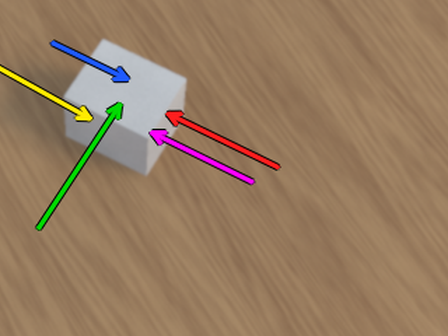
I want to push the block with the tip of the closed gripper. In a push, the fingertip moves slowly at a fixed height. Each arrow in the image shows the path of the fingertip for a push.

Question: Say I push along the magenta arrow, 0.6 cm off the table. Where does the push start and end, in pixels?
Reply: From (251, 181) to (152, 132)

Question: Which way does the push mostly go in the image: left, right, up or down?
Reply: left

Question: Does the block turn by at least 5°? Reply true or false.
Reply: false
